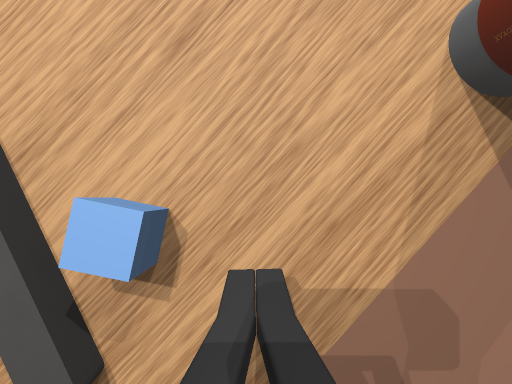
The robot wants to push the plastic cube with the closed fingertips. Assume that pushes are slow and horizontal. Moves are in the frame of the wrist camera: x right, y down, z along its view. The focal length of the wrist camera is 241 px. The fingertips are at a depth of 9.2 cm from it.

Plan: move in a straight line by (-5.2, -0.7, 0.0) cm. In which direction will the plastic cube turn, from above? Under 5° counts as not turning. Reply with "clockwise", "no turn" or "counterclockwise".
clockwise

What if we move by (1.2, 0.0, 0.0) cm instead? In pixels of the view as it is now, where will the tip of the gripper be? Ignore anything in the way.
(287, 280)
